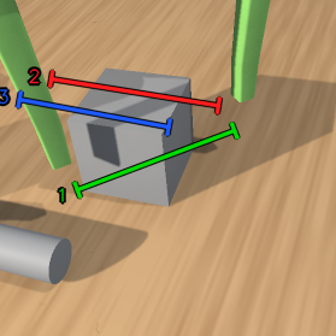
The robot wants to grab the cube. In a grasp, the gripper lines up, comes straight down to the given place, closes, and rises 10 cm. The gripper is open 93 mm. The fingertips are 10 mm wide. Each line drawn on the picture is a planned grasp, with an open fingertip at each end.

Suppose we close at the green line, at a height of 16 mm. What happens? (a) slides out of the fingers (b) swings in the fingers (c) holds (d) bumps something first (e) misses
a
